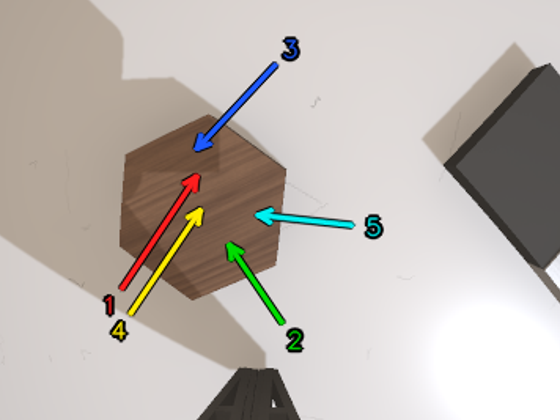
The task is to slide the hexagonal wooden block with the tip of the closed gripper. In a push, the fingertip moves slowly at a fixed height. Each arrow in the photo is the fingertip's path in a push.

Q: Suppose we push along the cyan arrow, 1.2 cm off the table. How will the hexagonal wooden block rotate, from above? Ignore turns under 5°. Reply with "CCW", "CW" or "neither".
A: neither
